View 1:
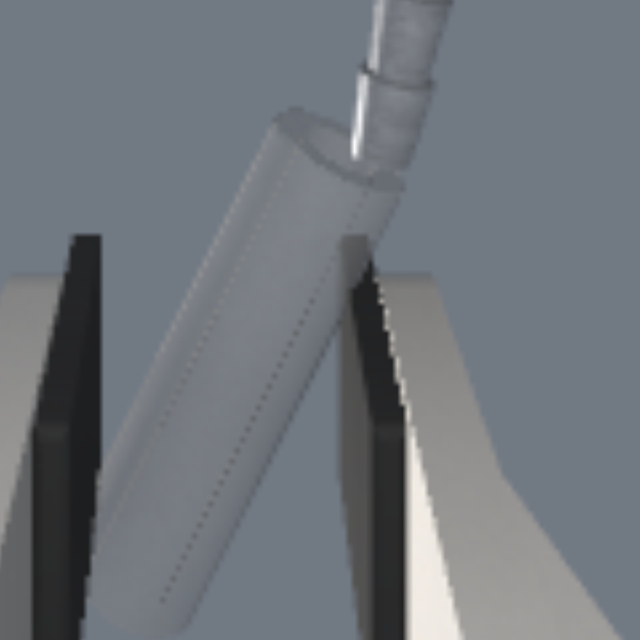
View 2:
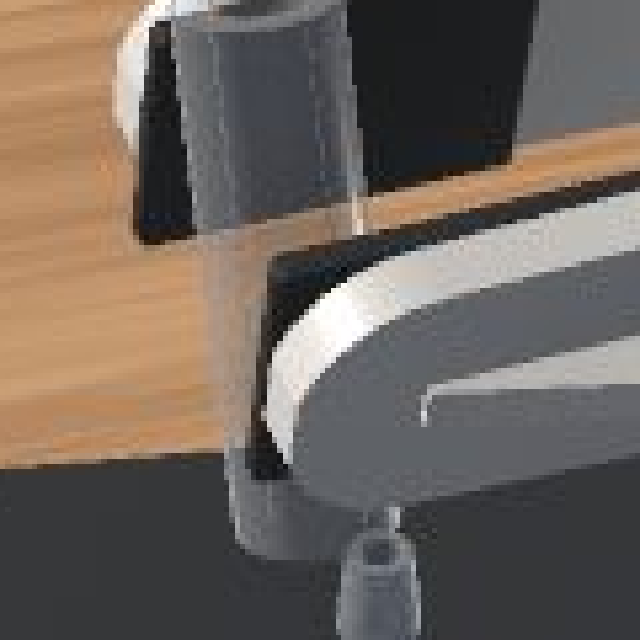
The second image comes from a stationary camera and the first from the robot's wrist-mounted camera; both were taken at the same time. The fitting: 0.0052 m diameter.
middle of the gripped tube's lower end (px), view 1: (341, 150)
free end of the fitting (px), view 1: (380, 156)
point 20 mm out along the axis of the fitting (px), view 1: (321, 443)
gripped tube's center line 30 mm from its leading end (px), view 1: (153, 528)
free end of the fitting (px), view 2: (380, 551)
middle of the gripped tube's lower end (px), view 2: (318, 525)
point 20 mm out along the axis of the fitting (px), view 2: (383, 286)
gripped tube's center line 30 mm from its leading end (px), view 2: (263, 63)
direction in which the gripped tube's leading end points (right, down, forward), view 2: [0.08, 0.94, 0.33]
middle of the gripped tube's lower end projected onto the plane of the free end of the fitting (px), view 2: (318, 542)
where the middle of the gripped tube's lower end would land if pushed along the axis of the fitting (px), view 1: (345, 131)
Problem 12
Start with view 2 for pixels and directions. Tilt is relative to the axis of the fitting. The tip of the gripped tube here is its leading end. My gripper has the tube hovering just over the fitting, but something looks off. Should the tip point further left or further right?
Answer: Further left.
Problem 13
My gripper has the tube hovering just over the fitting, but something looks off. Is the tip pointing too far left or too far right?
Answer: Too far right.
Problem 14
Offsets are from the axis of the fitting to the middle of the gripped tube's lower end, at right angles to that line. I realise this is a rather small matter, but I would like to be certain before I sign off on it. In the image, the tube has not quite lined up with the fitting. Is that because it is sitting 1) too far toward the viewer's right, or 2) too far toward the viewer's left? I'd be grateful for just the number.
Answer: 2
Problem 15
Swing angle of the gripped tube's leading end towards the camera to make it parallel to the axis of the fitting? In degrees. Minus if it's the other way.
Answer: -13
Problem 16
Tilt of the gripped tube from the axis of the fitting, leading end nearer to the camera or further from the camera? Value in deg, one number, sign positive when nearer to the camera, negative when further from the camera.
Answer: 13
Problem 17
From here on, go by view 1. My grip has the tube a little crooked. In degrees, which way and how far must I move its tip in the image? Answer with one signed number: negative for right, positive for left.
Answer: 14°
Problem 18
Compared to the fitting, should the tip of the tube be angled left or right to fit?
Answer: Left.
